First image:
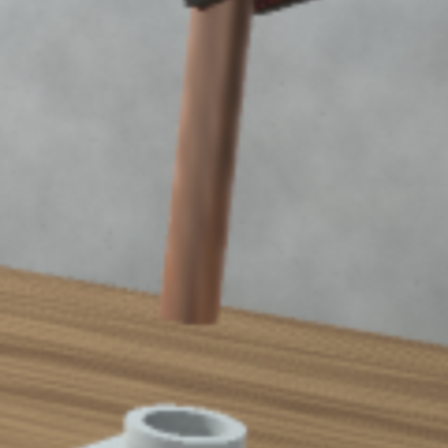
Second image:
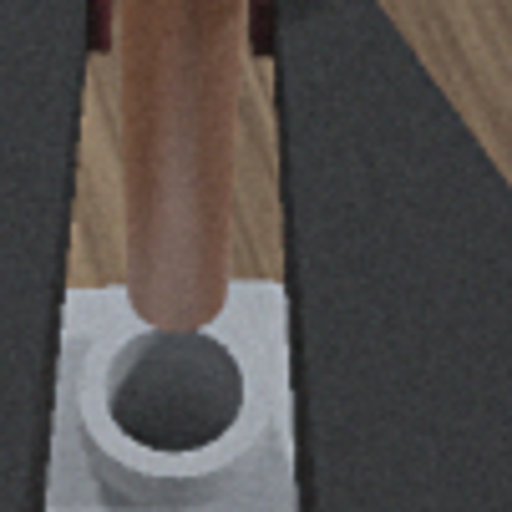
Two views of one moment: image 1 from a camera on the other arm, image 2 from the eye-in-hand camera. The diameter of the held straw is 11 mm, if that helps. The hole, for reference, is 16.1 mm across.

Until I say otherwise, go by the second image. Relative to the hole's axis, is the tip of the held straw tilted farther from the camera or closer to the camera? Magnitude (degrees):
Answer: 0 degrees
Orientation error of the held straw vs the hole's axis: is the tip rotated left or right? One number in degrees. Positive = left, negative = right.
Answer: 0
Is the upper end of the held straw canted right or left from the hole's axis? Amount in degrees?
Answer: 0 degrees
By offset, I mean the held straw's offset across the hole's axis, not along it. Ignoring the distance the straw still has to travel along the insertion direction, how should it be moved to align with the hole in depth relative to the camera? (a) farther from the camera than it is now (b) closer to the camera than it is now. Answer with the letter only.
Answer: b
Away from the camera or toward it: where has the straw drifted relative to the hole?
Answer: Away from it
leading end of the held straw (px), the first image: [188, 317]
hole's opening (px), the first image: [186, 423]
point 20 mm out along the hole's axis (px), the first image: [197, 317]
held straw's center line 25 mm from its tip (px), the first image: [203, 181]
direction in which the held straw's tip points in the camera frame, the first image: [-0.10, 0.98, 0.16]
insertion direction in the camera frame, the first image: [-0.10, 0.98, 0.15]
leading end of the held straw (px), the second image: [177, 287]
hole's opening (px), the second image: [174, 388]
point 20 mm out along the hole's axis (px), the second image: [175, 301]
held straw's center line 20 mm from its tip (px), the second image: [178, 186]
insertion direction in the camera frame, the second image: [0.01, 0.59, 0.81]
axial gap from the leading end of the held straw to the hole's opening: 19.4 mm
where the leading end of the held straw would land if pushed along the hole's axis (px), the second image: [175, 372]
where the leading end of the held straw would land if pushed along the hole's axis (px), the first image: [177, 420]
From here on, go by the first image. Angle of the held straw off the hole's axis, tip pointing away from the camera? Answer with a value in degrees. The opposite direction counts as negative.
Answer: 0
